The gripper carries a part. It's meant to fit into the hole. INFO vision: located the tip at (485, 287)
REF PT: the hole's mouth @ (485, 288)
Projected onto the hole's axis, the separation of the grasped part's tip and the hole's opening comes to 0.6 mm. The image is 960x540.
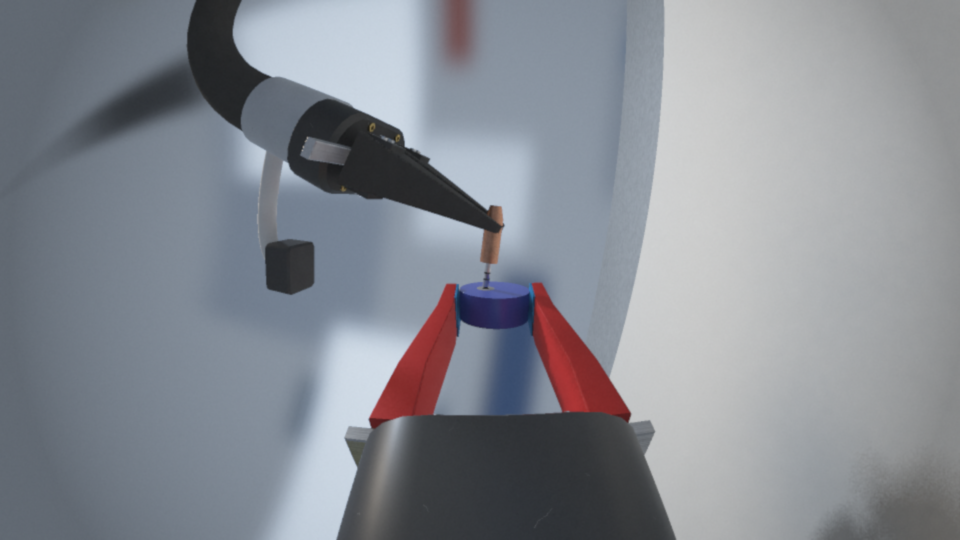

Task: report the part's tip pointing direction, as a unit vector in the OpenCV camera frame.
[-0.13, 0.97, 0.21]
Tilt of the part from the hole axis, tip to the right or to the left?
Left
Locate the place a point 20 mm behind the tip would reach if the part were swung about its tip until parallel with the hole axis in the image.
(486, 250)
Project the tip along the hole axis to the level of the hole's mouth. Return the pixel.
(485, 288)
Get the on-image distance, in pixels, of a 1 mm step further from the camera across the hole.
0.4
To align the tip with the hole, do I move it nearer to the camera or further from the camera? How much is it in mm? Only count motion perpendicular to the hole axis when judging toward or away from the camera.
Unclear from this view: somewhere between 8 mm nearer and 2 mm further. A closer look or another angle would help.
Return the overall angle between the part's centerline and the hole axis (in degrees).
6
